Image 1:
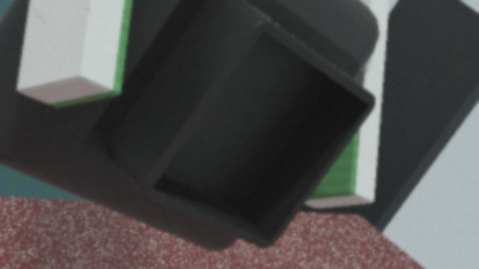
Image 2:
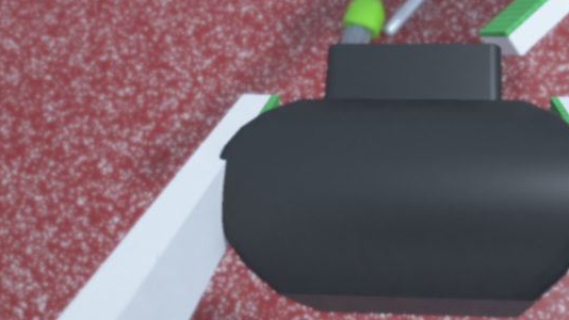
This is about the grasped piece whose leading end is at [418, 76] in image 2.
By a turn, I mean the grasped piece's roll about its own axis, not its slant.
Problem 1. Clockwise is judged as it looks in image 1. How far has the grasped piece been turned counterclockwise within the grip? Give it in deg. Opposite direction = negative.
-4
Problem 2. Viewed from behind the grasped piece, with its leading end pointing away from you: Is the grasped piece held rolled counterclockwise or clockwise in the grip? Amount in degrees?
Counterclockwise, 4°
